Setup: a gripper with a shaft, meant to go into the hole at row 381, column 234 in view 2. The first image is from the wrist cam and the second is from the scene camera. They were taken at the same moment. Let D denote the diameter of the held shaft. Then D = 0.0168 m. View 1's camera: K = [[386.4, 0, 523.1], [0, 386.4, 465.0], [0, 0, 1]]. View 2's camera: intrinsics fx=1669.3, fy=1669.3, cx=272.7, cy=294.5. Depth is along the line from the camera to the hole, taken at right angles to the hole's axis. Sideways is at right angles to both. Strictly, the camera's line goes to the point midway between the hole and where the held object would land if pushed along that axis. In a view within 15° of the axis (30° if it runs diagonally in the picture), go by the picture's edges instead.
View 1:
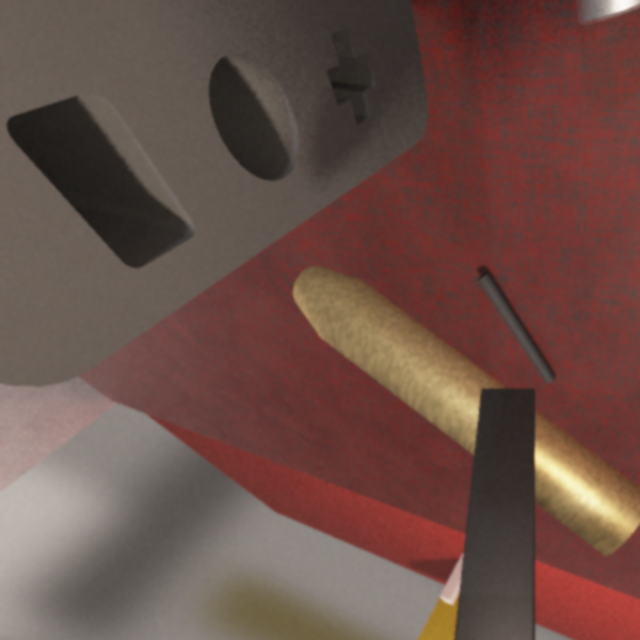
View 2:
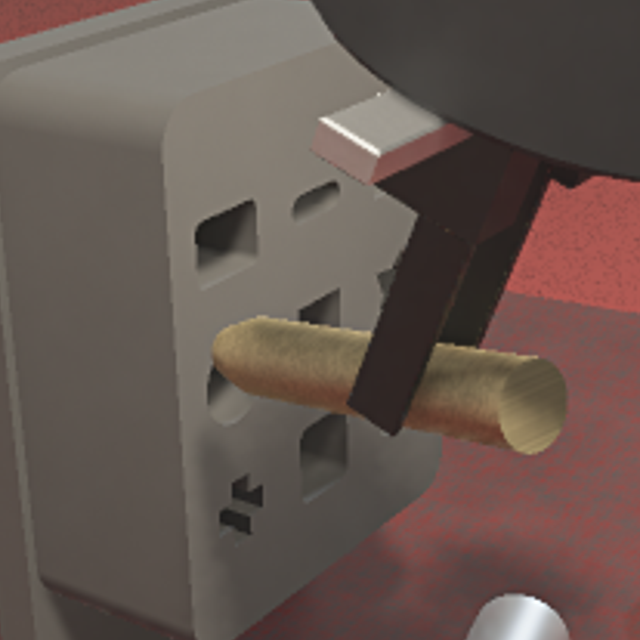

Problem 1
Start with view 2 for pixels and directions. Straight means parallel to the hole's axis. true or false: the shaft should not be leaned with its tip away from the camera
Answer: true

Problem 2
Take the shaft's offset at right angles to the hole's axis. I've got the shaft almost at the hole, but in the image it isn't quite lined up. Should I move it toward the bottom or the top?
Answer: bottom

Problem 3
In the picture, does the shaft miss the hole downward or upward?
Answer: It misses upward in the picture.

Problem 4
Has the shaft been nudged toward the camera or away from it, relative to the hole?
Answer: Toward it

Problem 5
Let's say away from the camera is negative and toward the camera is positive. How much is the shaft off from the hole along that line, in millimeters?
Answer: +30.6 mm
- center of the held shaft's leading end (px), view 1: (313, 288)
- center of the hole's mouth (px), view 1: (258, 122)
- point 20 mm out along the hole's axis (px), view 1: (330, 134)
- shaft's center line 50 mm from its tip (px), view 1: (477, 411)
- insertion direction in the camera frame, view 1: [-0.92, -0.32, 0.22]
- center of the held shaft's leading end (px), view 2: (232, 351)
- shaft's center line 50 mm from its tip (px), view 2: (379, 377)
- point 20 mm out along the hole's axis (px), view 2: (302, 399)
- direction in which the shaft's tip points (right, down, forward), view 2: [-0.59, -0.08, 0.80]
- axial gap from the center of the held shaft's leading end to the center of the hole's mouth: 18.7 mm
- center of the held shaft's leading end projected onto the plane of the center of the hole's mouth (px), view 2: (166, 334)
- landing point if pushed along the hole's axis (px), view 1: (253, 271)
